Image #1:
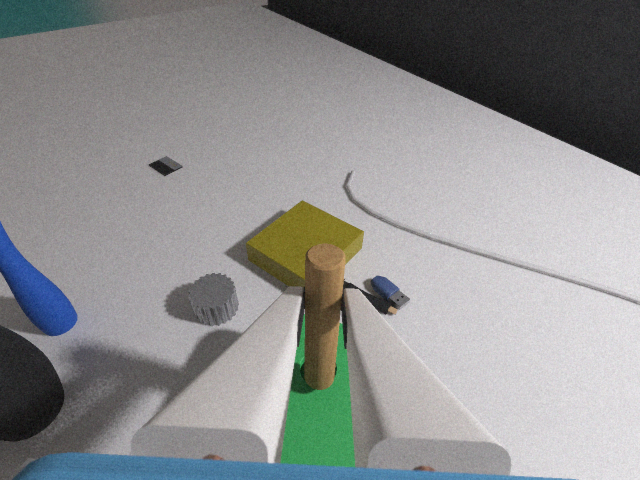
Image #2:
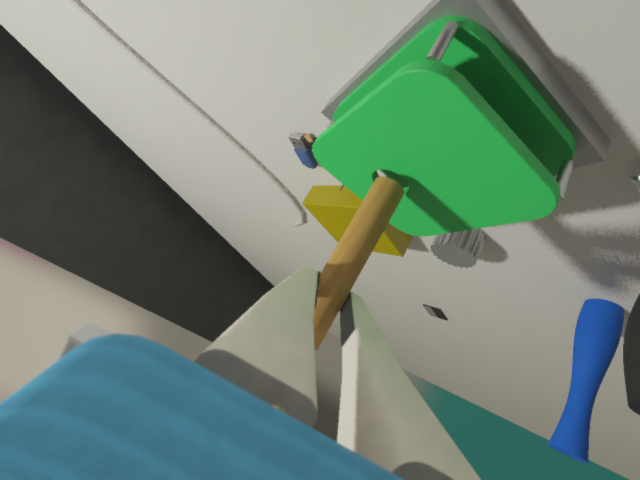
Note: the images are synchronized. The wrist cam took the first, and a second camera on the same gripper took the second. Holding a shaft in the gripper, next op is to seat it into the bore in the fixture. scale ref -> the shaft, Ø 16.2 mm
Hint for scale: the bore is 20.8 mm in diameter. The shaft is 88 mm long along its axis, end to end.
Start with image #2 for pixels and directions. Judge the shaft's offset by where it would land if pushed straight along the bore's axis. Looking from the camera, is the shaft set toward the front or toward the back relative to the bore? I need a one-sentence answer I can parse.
It is set toward the front.
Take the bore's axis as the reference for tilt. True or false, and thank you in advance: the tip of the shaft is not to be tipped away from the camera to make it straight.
False
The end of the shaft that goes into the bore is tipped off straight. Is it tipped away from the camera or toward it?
toward
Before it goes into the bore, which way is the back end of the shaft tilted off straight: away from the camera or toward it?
The back end is tilted 6° away from the camera.
